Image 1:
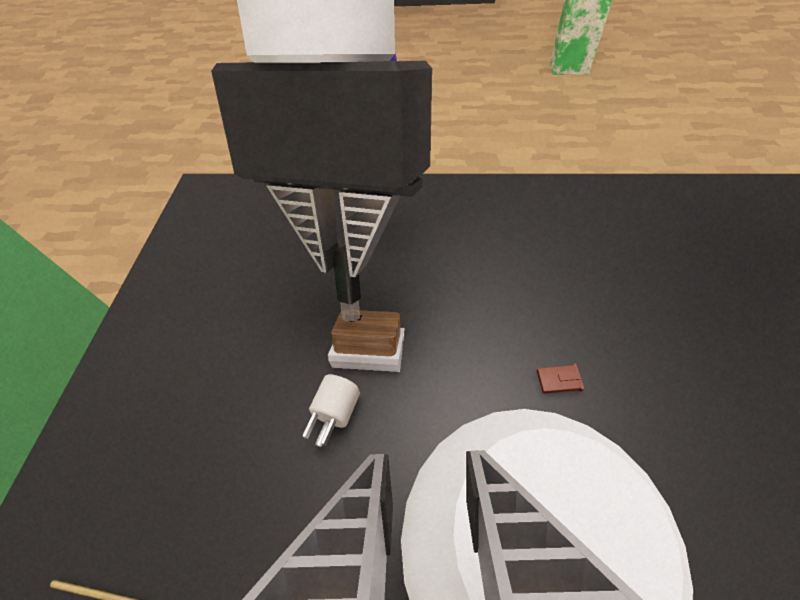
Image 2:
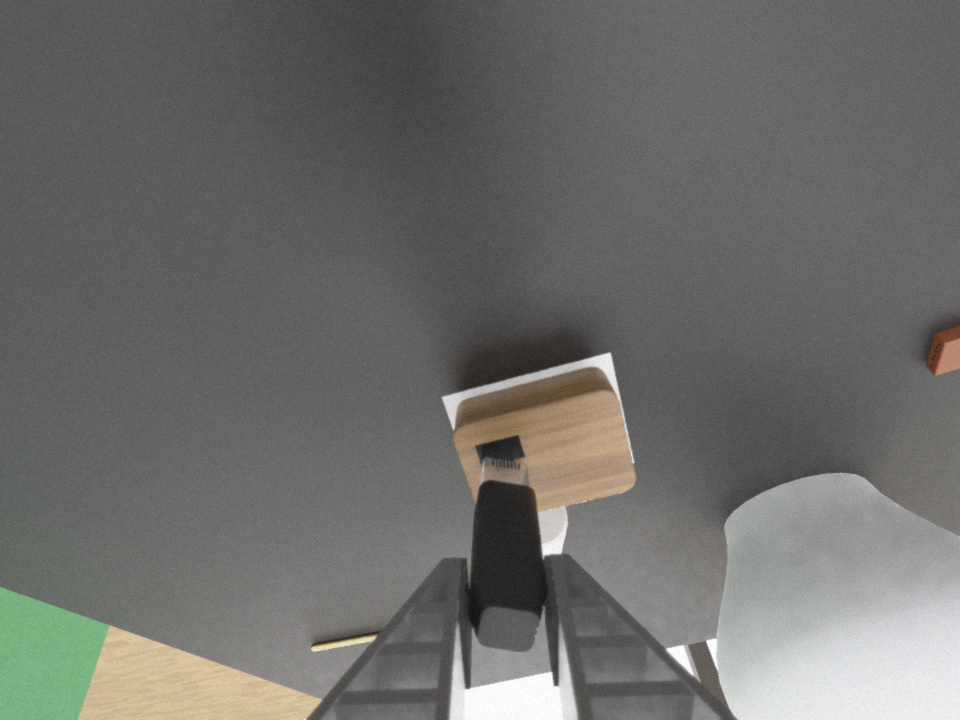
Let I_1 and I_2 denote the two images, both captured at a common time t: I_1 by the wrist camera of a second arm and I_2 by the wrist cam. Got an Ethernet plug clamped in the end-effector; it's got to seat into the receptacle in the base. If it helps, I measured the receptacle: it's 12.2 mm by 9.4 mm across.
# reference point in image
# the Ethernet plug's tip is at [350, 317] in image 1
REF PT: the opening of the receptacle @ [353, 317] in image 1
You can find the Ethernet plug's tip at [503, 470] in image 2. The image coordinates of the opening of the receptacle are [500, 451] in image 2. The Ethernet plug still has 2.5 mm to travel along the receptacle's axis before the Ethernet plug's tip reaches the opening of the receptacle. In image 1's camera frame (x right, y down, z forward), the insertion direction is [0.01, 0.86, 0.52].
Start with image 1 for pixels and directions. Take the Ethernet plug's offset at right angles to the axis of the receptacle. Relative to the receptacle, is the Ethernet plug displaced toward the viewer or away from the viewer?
Toward the viewer
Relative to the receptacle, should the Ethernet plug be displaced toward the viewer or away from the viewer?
Away from the viewer
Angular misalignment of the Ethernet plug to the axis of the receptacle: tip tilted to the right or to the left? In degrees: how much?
0°
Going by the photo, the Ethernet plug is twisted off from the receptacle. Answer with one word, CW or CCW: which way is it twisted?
CW
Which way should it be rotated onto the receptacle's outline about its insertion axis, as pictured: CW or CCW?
CCW
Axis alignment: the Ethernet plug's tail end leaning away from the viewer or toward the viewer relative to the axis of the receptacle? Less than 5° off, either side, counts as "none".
none
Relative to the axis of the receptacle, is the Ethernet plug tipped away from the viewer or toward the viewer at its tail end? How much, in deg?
Away, 2°
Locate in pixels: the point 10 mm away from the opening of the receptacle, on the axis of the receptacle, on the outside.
[352, 305]
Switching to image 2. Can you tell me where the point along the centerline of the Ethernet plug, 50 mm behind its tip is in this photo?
[507, 619]
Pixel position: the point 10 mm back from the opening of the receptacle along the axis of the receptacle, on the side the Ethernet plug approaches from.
[501, 472]
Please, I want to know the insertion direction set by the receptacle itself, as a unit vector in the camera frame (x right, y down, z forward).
[0.01, -0.37, 0.93]
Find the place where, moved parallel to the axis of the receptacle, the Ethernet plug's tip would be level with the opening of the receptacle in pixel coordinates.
[503, 465]
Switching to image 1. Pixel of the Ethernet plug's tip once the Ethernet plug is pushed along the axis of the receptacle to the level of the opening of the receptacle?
[351, 320]
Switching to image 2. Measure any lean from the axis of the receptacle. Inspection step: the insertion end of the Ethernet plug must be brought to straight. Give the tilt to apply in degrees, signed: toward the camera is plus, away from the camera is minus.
2°
